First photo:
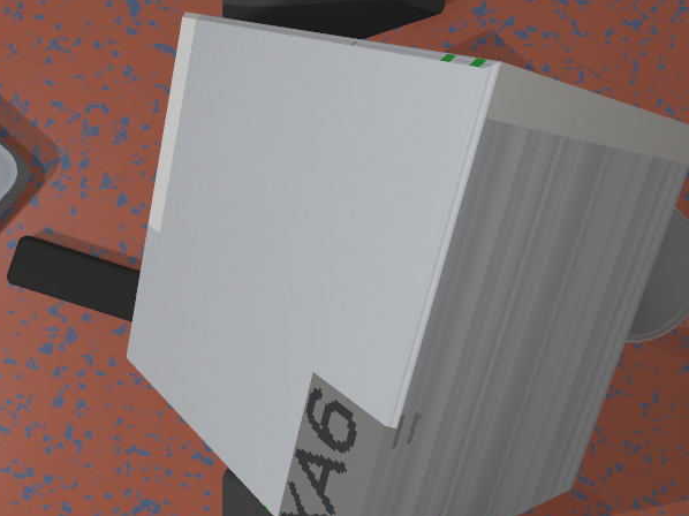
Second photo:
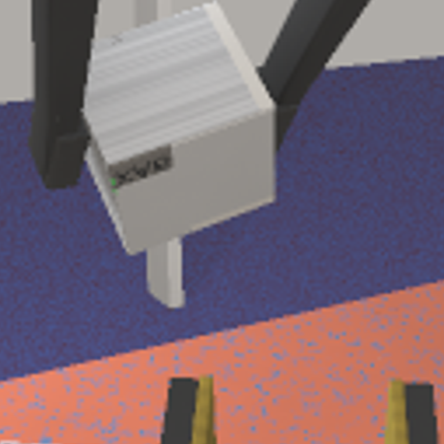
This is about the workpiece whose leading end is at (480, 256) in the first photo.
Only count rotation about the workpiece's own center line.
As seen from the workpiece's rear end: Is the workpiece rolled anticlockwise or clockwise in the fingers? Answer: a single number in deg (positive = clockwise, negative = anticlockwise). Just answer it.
19.1

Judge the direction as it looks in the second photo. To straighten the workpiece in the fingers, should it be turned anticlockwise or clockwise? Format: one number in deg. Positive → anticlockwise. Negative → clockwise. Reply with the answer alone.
-19.1
